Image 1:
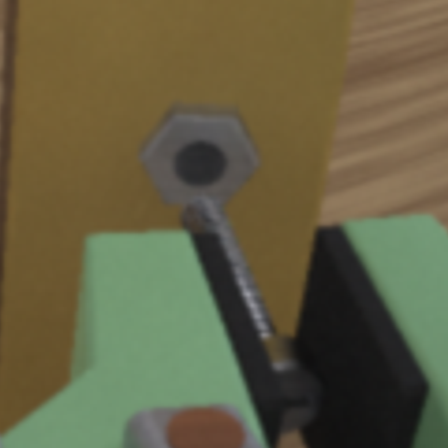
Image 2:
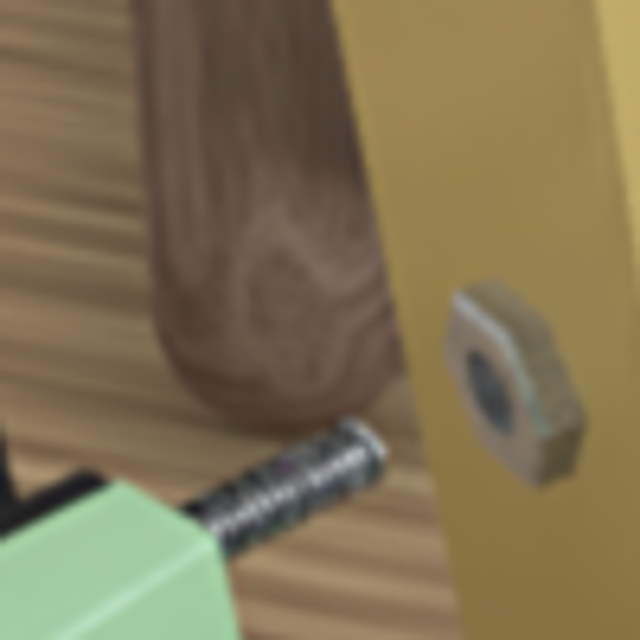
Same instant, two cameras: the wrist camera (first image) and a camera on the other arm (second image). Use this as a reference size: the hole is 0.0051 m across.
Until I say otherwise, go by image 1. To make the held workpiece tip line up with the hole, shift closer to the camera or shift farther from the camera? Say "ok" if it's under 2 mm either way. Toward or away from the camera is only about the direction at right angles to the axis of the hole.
ok

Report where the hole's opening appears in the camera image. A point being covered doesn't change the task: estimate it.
[200, 164]

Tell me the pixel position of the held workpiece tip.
[200, 211]

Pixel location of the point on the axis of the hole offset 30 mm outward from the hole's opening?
[212, 366]

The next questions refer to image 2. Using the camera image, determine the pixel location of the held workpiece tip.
[364, 450]

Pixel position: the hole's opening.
[490, 393]

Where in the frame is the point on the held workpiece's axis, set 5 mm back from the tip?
[288, 490]

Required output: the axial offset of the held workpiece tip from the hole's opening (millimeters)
7.6 mm

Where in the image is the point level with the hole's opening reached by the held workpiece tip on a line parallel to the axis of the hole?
[490, 399]

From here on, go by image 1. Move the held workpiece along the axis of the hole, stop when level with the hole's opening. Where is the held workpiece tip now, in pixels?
[197, 168]

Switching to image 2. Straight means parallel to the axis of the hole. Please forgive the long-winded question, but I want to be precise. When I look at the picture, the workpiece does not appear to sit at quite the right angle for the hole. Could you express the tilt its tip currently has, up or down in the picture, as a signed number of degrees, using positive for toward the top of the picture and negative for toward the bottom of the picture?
+5°

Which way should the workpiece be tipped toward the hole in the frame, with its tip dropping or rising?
dropping
